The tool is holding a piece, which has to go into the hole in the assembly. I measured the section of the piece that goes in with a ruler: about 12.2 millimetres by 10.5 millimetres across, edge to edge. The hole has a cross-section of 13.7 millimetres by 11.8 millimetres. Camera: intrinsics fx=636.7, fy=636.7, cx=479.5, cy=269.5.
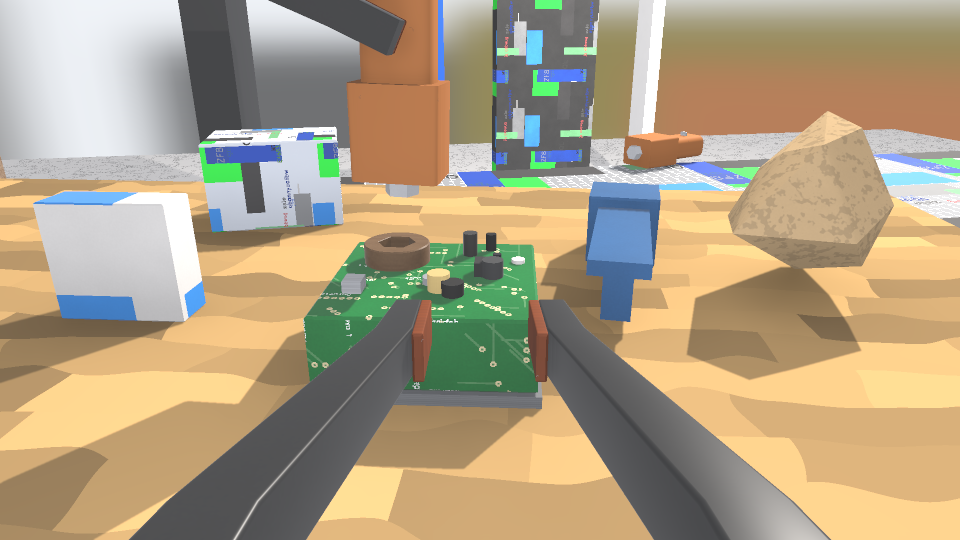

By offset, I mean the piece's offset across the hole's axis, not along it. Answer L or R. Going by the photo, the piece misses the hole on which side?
R
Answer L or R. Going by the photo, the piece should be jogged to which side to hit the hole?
L
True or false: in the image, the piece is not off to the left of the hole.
True
